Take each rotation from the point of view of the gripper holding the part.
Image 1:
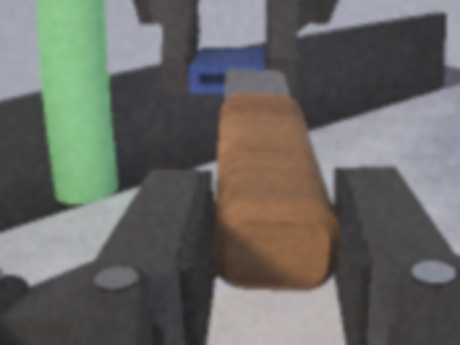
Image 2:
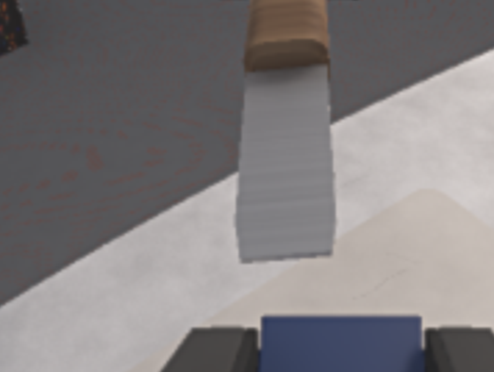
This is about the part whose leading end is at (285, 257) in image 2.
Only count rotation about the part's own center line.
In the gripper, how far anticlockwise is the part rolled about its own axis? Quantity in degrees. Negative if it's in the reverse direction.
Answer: -5
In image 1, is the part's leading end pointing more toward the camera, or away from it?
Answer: Away
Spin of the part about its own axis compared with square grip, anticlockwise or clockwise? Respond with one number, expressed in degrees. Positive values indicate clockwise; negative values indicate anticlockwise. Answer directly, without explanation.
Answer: 5
